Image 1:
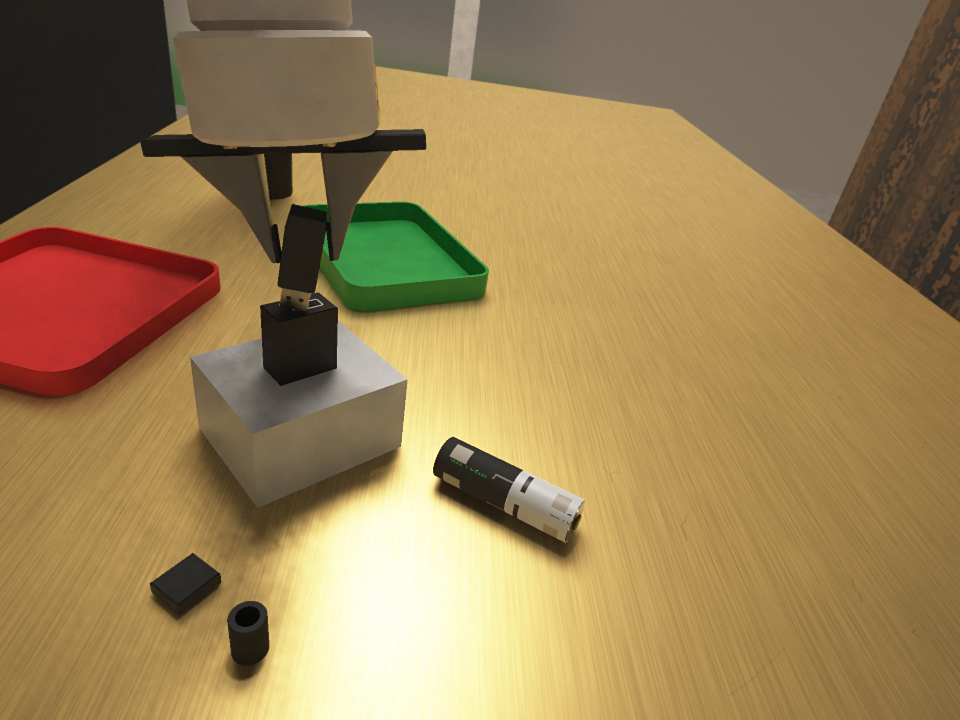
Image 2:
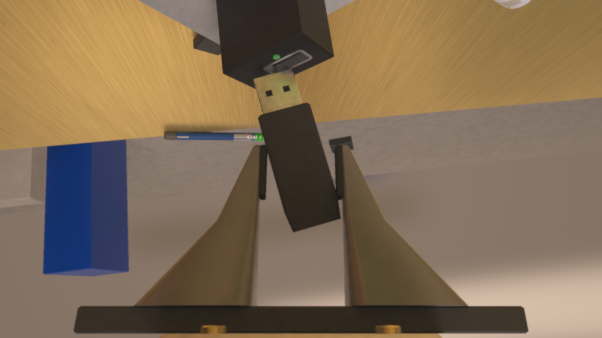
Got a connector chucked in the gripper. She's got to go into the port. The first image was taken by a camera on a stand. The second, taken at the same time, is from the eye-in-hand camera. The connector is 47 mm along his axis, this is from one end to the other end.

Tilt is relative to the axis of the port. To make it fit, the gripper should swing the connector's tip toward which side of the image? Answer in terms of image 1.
Right
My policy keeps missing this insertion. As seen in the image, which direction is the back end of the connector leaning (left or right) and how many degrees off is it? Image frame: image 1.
Right, 8 degrees
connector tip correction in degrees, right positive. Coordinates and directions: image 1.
8
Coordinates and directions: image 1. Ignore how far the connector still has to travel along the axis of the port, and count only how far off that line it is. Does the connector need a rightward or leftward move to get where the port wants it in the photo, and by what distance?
Rightward, 5.2 mm
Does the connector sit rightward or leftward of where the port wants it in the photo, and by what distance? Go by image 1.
Leftward, 5.2 mm
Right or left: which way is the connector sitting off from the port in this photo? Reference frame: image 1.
left
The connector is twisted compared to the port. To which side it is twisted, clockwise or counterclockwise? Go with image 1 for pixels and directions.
Clockwise
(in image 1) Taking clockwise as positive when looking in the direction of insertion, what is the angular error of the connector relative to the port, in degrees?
35°
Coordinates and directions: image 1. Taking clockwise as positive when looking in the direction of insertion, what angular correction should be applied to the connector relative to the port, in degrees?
-35°
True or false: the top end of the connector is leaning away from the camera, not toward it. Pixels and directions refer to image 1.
False
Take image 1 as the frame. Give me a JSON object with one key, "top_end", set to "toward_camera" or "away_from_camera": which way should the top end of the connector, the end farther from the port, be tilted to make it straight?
{"top_end": "away_from_camera"}
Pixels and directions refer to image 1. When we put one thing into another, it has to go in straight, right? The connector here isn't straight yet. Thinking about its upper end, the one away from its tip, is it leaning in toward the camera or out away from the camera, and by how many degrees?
In toward the camera, 9 degrees.
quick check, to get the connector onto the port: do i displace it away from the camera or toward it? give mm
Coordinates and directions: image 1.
away from the camera, 3.6 mm
